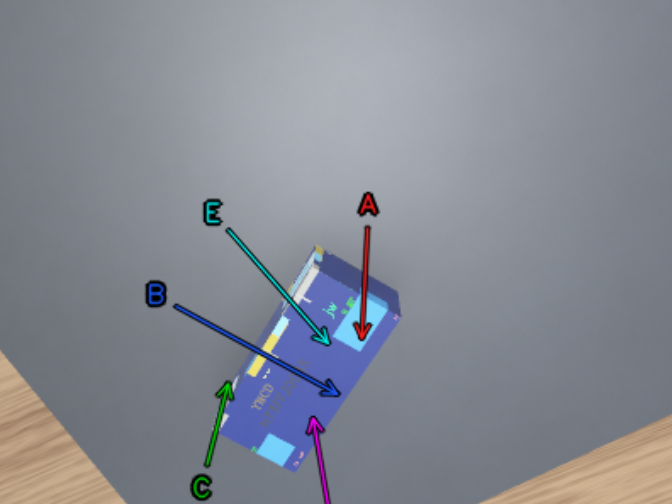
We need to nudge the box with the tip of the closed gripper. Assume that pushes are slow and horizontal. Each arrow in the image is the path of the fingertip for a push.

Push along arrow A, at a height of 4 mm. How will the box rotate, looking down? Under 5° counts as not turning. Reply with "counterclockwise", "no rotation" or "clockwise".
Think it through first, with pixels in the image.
The push goes from [367, 227] to [361, 338].
In the image, it goes mostly down.
The center of mass is at [305, 360]. Projected to the push's height, it's at [306, 350].
The push's line passes right of the center of mass.
Pushing down, right of the center of mass, turns it clockwise.
Answer: clockwise
